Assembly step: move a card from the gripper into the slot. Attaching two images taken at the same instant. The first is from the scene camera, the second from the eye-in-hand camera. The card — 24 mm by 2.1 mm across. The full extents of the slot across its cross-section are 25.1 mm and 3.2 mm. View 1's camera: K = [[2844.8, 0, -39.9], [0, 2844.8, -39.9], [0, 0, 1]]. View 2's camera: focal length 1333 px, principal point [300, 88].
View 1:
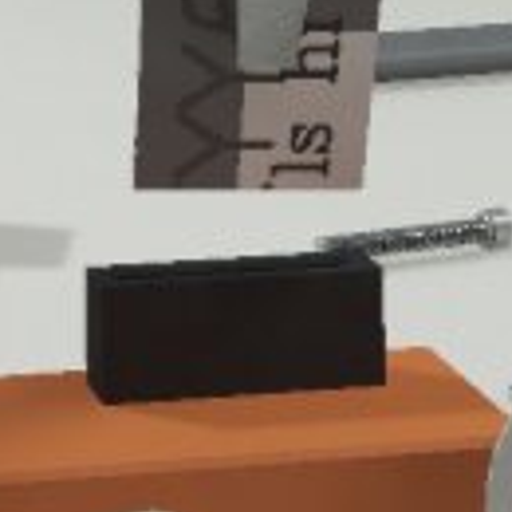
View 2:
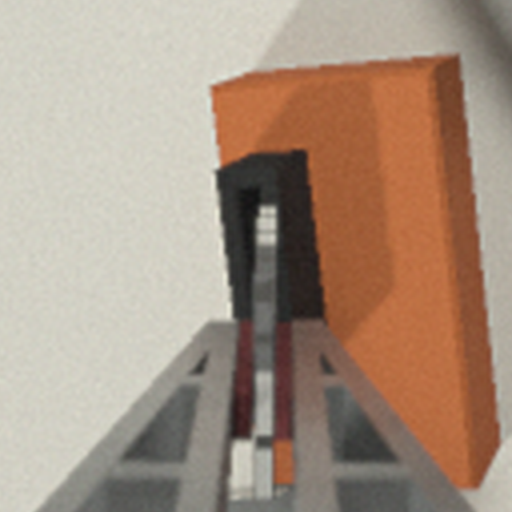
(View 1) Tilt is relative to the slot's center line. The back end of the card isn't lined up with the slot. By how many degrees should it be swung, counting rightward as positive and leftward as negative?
-4°

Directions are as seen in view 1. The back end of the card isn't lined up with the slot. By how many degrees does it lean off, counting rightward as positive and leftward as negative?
+4°

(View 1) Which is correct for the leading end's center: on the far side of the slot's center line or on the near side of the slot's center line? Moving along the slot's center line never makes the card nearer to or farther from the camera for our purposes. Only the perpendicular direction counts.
Near side

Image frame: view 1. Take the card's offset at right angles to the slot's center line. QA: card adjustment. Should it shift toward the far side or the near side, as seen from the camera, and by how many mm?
Far side, 5.1 mm

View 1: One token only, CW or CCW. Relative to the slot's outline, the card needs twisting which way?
CCW

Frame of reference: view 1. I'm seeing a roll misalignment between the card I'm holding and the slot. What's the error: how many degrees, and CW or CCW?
8° CW

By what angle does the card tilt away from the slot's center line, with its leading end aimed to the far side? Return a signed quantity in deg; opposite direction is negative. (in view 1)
20

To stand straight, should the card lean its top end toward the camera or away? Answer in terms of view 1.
away
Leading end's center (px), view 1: [246, 186]
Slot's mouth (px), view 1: [233, 267]
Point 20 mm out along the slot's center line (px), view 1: [231, 83]
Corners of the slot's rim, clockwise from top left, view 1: [115, 271], [342, 256], [351, 264], [121, 279]
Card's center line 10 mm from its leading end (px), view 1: [252, 104]
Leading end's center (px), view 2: [267, 300]
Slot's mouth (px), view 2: [258, 280]
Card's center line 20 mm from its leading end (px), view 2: [265, 350]
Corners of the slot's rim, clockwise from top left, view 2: [235, 189], [257, 188], [280, 370], [258, 370]
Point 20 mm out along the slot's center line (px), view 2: [198, 325]
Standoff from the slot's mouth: 10.1 mm
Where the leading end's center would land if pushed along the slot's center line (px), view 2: [294, 278]
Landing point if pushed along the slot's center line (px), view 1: [247, 280]
